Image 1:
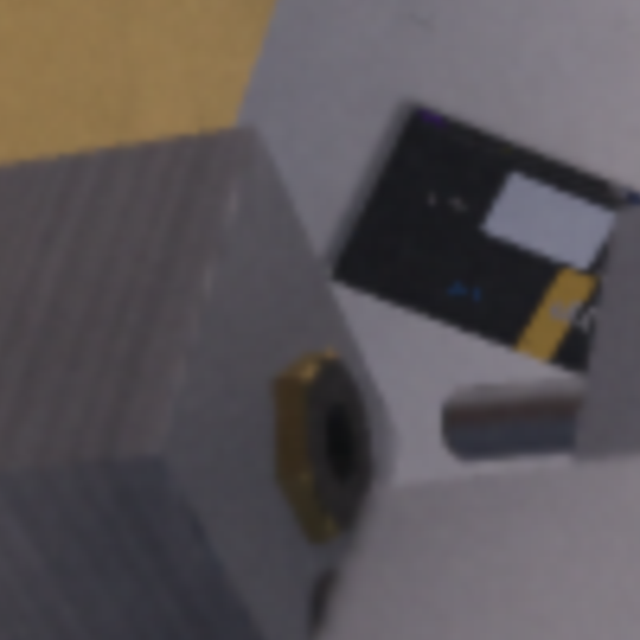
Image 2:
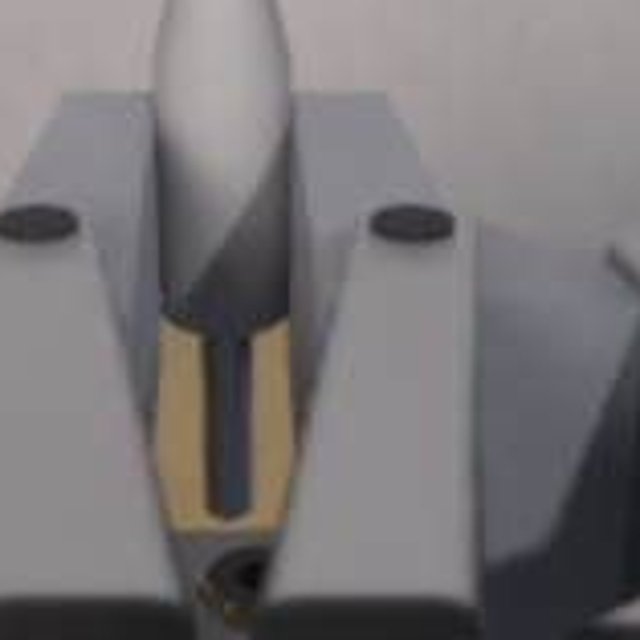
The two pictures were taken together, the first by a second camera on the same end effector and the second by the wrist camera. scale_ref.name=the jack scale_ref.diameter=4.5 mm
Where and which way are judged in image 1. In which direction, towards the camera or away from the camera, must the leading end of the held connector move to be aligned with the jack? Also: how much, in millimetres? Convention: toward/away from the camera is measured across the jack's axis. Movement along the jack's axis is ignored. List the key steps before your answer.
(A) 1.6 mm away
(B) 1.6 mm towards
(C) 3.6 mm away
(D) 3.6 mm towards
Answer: Image 1: tip at (450, 426), jack at (339, 444)
Image 2: tip at (229, 511), jack at (263, 577)
Let g be the gap along the axis, d the offset away from image 1's camera, and s the offset downward in image 1
s ≈ -0.3 mm
In image 1 it looks 5.9 mm out along the axis: 0.93 g + 0.36 d = 5.9
In image 2 it looks -2.7 mm across the axis (right is positive): 0.69 d + 0.73 s = -2.7
Solving: g = 7.7 mm, d = -3.6 mm
Answer: C
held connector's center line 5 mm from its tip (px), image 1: (541, 417)
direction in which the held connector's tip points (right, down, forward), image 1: [-0.98, 0.10, 0.18]
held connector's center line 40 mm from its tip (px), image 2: (221, 23)
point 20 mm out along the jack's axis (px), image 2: (264, 357)
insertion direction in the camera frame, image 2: [0.01, 0.92, 0.40]
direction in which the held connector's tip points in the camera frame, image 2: [0.02, 0.90, 0.43]
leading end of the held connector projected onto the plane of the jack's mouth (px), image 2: (229, 594)
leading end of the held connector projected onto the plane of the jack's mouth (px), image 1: (314, 441)
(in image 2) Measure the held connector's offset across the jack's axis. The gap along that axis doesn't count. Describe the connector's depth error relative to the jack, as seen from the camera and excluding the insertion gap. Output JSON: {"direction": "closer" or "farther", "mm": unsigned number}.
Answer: {"direction": "closer", "mm": 2.5}
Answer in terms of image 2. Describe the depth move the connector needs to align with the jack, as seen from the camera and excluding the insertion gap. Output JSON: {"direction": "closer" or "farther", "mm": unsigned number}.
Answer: {"direction": "farther", "mm": 2.5}
